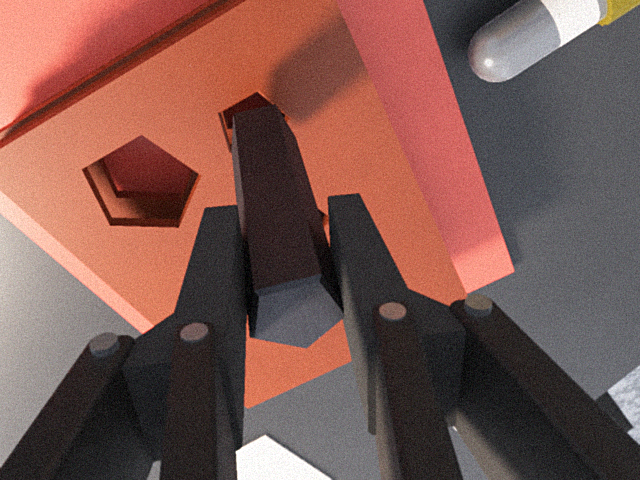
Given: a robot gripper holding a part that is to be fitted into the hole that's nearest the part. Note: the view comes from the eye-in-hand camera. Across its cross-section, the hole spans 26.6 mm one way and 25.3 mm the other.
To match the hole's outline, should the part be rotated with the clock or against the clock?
against

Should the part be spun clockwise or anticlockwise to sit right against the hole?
anticlockwise

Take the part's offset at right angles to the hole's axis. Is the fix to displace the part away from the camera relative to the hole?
Yes

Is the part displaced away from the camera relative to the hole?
No

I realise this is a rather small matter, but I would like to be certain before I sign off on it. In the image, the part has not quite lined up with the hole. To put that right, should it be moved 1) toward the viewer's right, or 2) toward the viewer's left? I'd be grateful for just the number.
2
